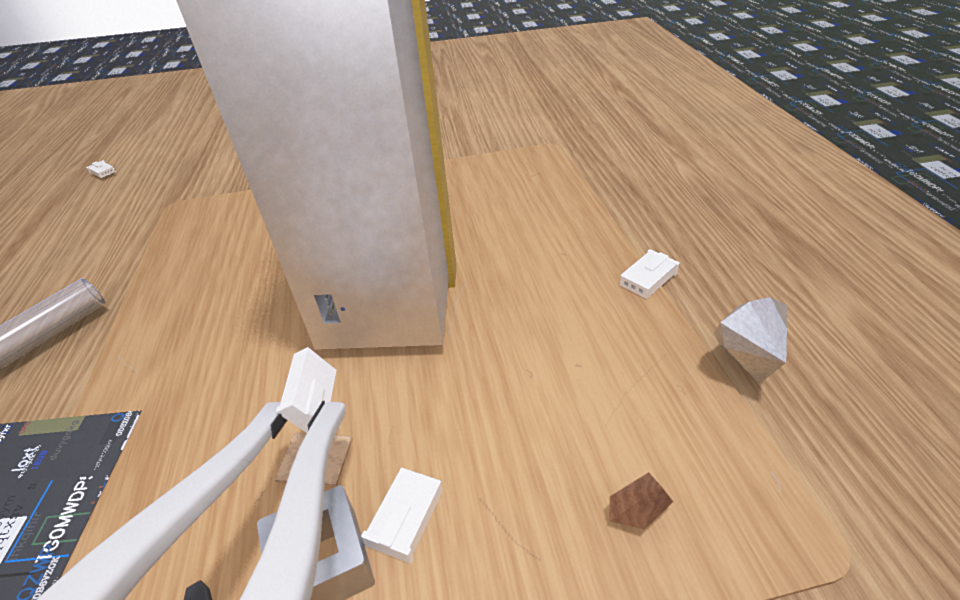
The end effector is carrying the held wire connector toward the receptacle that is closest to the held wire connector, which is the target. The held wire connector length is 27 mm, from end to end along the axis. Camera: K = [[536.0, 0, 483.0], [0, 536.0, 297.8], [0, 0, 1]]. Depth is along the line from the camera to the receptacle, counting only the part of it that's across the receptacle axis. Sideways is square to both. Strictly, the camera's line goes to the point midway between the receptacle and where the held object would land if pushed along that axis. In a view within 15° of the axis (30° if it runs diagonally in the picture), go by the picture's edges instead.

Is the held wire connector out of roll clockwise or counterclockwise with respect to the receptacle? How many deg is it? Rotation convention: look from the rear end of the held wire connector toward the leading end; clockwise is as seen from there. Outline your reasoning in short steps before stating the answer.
Across its leading end, its midline runs from (301, 350) to (329, 372)
Matched to the receptacle, that would run from (310, 347) to (321, 375)
So it's rolled about 27° counterclockwise
Answer: counterclockwise, 27°

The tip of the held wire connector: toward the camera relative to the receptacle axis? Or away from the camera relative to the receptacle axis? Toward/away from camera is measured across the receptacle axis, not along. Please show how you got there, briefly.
Leading end at (315, 361), receptacle at (327, 309)
Gap along the axis ≈ 27.0 mm
Pushed straight in, it lands at (331, 312)
Its miss has a component of 2.2 px away from the camera
Scale that way ≈ 1.68 px/mm
Offset = 2.2 / 1.68 = 1.3 mm
Answer: away

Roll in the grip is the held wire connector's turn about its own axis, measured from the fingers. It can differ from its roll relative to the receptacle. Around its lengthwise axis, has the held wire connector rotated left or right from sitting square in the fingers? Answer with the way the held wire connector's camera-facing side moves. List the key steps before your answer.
Across its leading end, its midline runs from (301, 350) to (329, 372)
Square in the fingers, that would run from (311, 347) to (320, 375)
So it's rolled about 30° left
Answer: left

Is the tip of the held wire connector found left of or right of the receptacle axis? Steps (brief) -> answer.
Leading end at (315, 361), receptacle at (327, 309)
Gap along the axis ≈ 27.0 mm
Pushed straight in, it lands at (331, 312)
Its miss has a component of 4.6 px right
Scale that way ≈ 2.49 px/mm
Offset = 4.6 / 2.49 = 1.8 mm
Answer: right

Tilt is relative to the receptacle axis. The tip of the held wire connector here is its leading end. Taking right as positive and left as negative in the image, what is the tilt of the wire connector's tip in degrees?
-3°

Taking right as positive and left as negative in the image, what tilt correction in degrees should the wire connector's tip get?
3°

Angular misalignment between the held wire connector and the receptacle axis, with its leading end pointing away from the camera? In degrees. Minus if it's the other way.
+2

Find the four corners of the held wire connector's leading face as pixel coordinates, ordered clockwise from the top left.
(294, 353), (308, 346), (336, 369), (323, 376)

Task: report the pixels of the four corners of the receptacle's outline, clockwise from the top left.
(313, 295), (331, 294), (340, 322), (323, 323)

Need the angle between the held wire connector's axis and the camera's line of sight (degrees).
50°

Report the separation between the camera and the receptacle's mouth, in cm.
23.1 cm

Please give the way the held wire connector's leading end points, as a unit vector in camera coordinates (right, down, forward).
[-0.06, -0.67, 0.74]

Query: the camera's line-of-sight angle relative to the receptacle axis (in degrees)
46°

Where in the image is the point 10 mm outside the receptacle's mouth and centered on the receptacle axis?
(322, 326)

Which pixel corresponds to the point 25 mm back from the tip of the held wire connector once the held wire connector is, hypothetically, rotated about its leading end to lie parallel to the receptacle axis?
(298, 416)

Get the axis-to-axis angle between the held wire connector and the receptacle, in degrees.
4°
